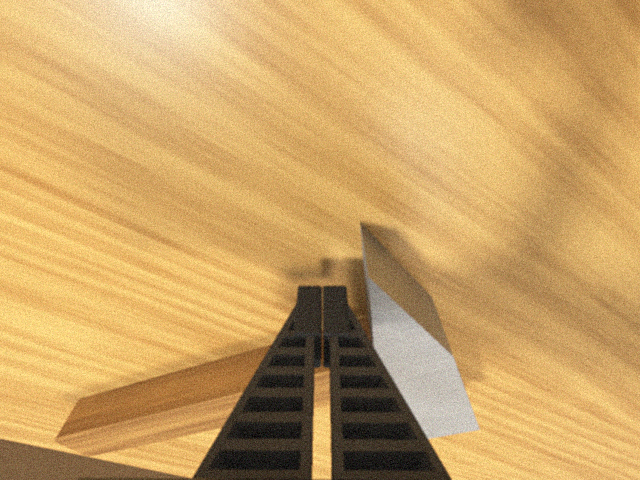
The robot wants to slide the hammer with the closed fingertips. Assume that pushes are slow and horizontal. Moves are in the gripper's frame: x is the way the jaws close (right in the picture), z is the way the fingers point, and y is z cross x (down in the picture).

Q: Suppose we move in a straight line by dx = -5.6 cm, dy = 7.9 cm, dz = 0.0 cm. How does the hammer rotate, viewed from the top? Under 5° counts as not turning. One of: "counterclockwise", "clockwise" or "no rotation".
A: counterclockwise
